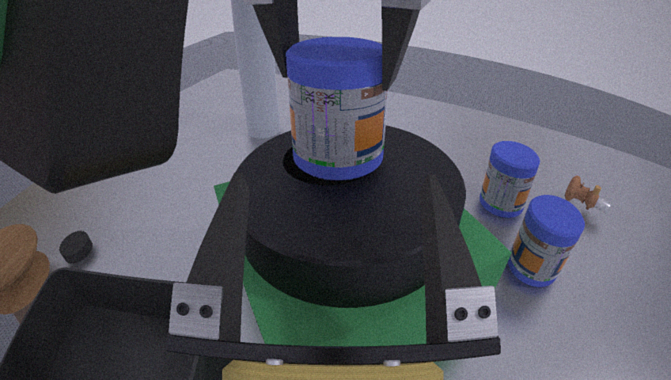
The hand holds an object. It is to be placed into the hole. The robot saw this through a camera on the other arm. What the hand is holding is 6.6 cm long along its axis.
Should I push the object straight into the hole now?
Not yet. Move the object 5.6 mm left and 2.7 mm to the far side. Then push it straight in.
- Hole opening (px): (328, 157)
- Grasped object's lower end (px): (338, 156)
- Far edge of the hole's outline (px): (328, 135)
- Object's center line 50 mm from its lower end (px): (338, 76)
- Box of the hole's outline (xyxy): [282, 135, 374, 185]
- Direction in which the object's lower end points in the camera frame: [0.00, 0.79, 0.61]
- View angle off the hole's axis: 58°
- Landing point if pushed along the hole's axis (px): (338, 160)
